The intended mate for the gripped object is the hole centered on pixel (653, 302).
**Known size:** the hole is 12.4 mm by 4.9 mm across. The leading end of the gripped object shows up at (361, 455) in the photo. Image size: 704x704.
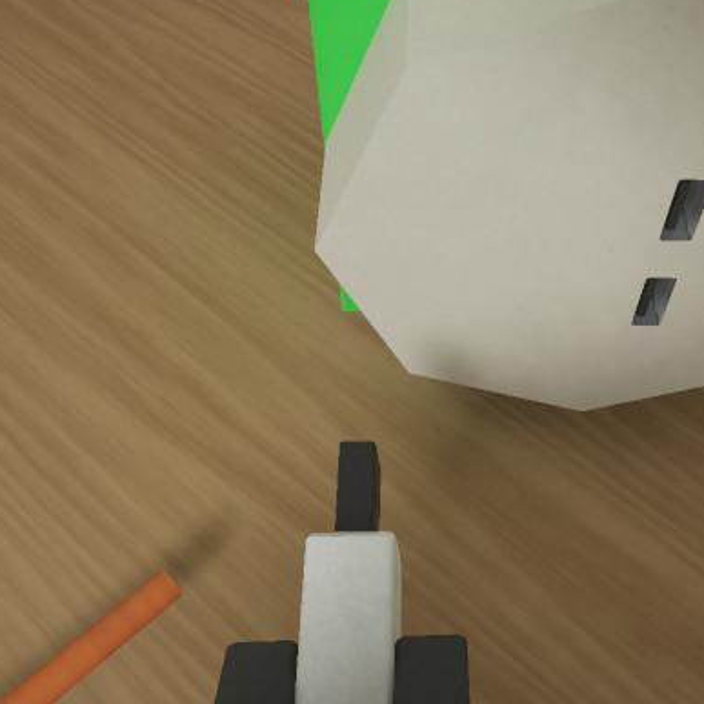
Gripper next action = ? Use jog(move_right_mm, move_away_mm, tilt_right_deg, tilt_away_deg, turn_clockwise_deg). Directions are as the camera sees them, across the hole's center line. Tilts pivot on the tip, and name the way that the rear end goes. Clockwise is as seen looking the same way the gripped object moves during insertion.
jog(43.7, 9.5, 1, -9, 2)
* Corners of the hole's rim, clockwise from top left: (646, 277), (677, 277), (659, 325), (630, 325)
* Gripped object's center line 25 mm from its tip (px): (352, 663)
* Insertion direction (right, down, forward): [-0.04, -0.77, 0.63]
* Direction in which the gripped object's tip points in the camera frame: [-0.03, -0.86, 0.51]
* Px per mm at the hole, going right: 6.3
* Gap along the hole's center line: 28.1 mm
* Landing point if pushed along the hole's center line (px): (369, 288)
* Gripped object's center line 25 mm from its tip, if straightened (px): (351, 656)
